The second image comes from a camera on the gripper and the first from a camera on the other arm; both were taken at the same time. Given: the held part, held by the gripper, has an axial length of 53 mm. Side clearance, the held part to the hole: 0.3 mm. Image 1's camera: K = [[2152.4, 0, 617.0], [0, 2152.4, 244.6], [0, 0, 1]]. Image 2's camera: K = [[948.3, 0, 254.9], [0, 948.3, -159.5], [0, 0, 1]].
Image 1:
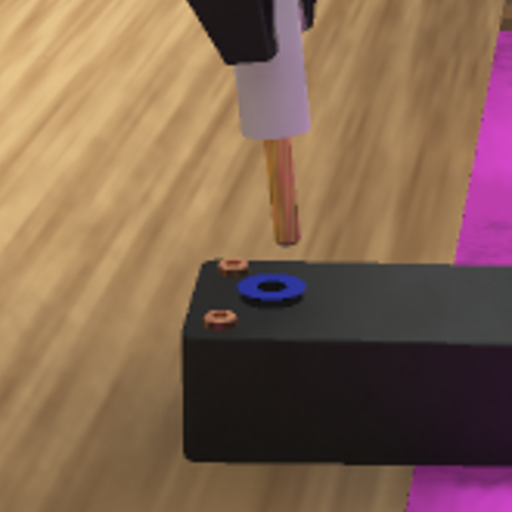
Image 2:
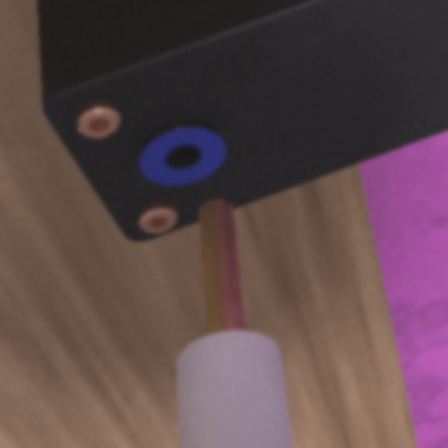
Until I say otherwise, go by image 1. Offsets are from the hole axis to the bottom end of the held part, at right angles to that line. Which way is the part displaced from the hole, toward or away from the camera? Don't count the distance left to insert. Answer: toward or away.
toward
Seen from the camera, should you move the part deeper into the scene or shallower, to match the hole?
Deeper
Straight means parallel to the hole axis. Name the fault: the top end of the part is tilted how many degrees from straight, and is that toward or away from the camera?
4 degrees away from the camera
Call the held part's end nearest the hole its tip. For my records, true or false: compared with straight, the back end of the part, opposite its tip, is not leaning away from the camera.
False
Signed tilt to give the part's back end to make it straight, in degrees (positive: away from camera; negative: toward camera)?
-4°
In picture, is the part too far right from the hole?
Yes
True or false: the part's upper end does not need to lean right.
false
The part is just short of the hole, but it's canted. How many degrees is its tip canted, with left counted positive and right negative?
-6°
